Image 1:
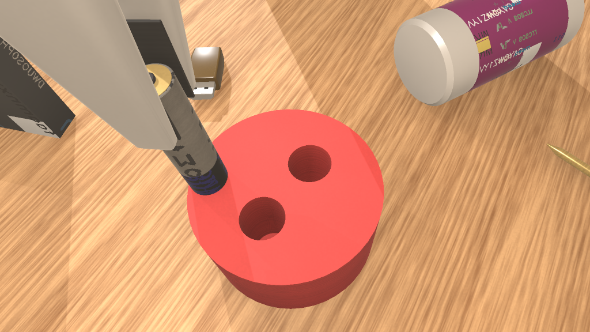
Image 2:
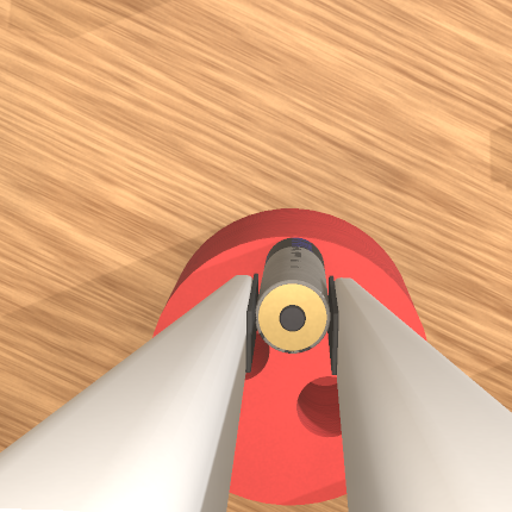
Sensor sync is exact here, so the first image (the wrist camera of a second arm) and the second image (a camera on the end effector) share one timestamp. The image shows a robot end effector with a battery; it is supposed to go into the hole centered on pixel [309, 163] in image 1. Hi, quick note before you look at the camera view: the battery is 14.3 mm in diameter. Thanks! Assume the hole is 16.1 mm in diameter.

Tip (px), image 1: (209, 178)
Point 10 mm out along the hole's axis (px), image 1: (308, 147)
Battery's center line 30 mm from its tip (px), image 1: (177, 129)
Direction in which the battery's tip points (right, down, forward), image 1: [0.13, 0.52, 0.84]
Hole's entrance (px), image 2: (328, 407)
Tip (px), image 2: (294, 266)
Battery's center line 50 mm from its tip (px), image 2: (292, 317)
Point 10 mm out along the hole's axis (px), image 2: (330, 423)
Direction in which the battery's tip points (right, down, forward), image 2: [0.01, -0.12, 0.99]
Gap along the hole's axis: 0.5 mm
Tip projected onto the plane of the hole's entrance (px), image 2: (294, 265)
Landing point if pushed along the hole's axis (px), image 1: (209, 179)
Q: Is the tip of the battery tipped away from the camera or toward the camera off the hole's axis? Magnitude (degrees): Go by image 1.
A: Toward, 1 deg
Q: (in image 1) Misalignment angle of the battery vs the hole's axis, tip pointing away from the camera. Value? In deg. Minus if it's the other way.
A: -1
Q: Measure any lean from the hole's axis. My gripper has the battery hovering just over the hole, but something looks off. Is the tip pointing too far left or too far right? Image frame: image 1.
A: Too far right.
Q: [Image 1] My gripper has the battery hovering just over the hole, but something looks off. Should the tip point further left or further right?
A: Further left.
